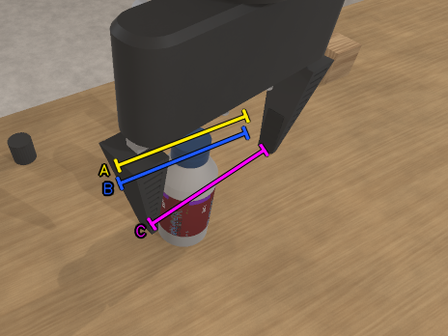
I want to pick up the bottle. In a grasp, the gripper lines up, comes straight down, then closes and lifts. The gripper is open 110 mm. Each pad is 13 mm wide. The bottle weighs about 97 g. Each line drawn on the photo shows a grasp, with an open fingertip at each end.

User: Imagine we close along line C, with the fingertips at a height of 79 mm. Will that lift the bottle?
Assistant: No.
